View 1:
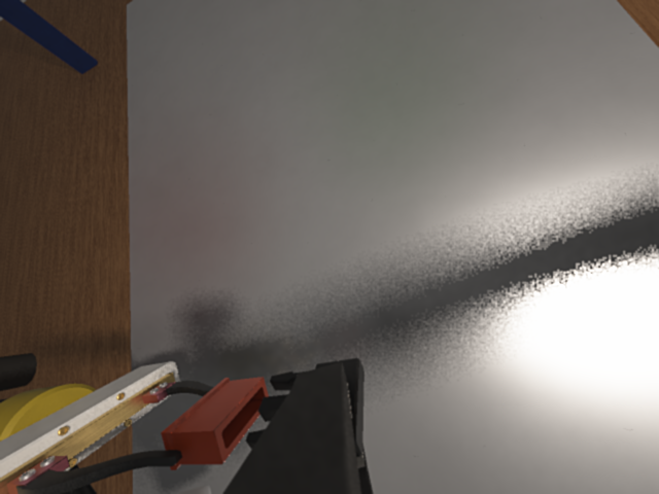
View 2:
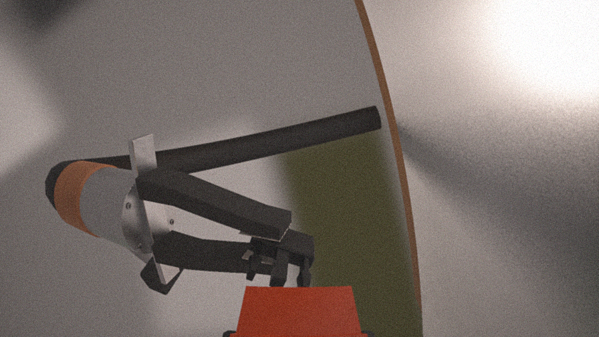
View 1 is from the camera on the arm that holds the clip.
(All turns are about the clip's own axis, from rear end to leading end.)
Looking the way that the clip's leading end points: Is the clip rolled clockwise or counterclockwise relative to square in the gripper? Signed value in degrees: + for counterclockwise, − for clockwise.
21
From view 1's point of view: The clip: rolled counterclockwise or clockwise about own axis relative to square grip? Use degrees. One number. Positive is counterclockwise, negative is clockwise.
21
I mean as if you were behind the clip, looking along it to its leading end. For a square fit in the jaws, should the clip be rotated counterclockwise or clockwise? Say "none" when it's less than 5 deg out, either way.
Clockwise
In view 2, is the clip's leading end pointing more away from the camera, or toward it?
Toward
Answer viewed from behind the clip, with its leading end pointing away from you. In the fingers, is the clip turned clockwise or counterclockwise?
Counterclockwise
